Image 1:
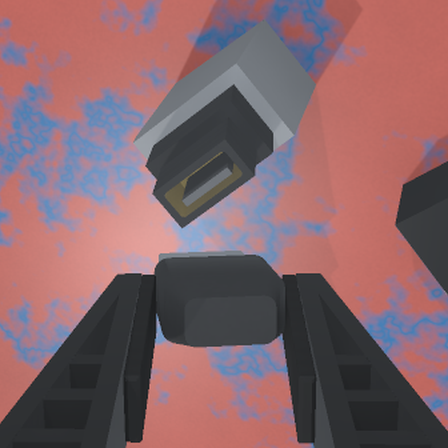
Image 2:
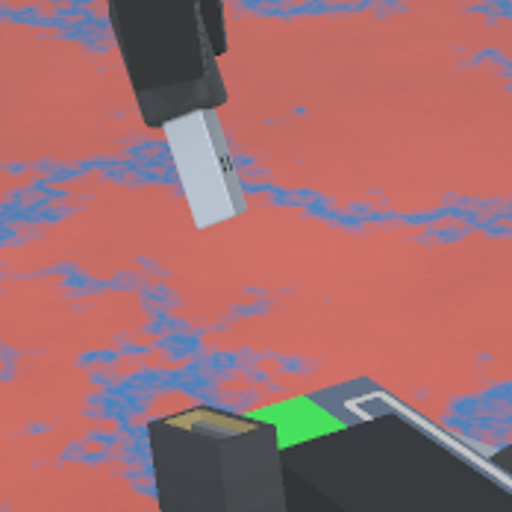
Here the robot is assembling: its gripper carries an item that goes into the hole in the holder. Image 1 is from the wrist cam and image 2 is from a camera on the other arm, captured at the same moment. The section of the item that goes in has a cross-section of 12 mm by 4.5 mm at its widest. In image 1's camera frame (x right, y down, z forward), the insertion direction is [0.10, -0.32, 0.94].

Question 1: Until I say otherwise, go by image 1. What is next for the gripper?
Tilt the item's tail end 8° to the left and 15° further from the camera, pivoting on its leading end. Twist it 38° anticlockwise, as seen from its tail end. Move the item 2.1 mm to the left and 4.0 mm nearer to the camera. Then slide it straight in.
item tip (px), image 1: [200, 267]
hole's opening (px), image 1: [203, 184]
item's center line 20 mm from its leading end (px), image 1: [218, 300]
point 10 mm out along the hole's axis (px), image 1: [198, 206]
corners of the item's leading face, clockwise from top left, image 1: [158, 253], [242, 250], [242, 280], [159, 284]
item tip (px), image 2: [223, 220]
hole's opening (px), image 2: [210, 424]
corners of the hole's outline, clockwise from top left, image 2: [162, 421], [199, 409], [260, 426], [221, 439]
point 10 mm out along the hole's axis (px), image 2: [198, 339]
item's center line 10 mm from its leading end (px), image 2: [194, 132]
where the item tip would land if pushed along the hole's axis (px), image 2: [248, 416]
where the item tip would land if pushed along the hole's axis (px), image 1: [211, 209]
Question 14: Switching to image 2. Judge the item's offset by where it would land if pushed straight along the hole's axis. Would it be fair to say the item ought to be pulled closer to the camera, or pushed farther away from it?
pulled
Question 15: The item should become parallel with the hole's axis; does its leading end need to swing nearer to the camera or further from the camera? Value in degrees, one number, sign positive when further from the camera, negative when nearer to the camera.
13
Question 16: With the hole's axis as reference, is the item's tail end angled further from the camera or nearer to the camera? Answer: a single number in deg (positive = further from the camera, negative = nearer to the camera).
13
